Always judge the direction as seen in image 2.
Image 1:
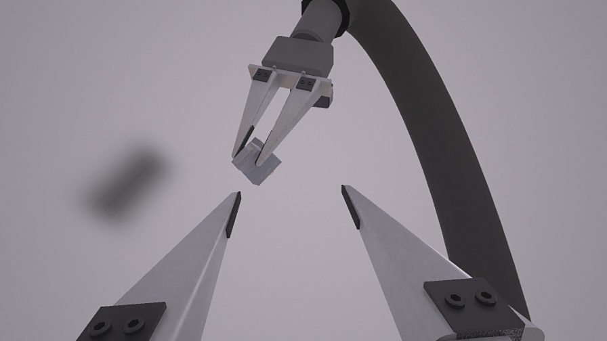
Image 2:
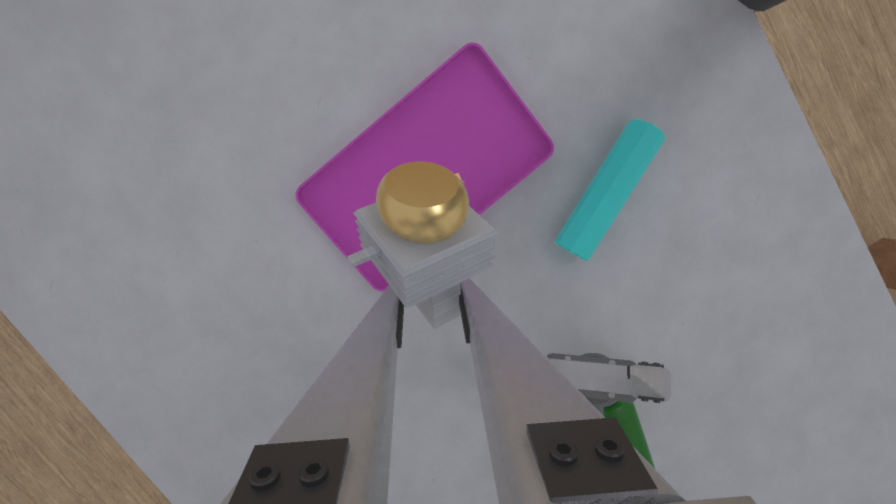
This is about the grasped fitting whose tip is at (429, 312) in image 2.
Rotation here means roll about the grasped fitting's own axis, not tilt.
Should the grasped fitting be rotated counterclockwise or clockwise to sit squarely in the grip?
clockwise
